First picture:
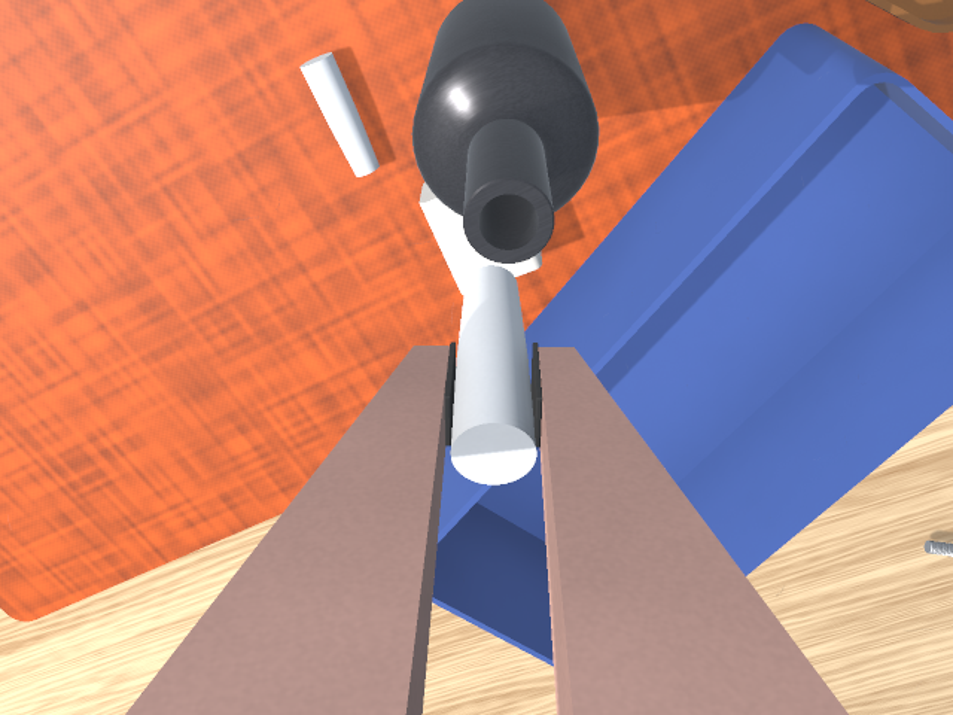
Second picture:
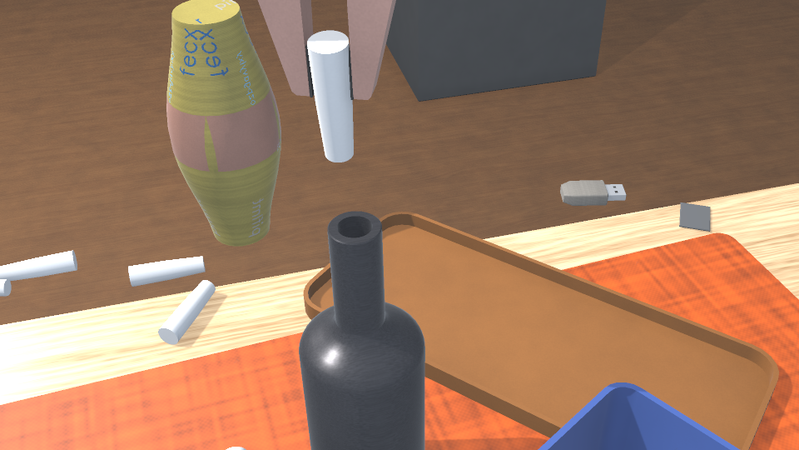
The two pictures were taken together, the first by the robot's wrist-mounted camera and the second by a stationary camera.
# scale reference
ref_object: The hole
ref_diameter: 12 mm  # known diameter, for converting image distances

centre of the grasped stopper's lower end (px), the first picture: [491, 287]
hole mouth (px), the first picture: [508, 222]
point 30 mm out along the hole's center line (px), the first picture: [511, 288]
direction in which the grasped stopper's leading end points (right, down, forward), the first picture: [0.01, -0.62, 0.79]
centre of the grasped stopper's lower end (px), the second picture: [339, 153]
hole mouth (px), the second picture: [354, 226]
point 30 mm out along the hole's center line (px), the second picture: [350, 151]
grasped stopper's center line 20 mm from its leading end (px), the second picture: [334, 102]
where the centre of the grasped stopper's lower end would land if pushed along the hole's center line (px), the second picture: [344, 226]
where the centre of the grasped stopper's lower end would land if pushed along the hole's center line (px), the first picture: [491, 223]

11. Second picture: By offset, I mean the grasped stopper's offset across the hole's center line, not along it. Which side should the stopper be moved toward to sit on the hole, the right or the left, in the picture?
right

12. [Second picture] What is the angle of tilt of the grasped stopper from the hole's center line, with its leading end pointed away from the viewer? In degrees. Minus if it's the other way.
+8

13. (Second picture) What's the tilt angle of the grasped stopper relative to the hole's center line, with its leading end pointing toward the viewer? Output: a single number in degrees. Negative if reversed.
-8

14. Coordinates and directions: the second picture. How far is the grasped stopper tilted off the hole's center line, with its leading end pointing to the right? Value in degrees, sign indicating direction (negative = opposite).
+1

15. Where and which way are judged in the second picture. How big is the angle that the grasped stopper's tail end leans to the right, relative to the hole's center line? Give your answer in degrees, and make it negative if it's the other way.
-1

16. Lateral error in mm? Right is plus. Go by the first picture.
-3.4 mm

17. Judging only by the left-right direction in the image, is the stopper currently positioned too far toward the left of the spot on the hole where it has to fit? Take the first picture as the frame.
Yes
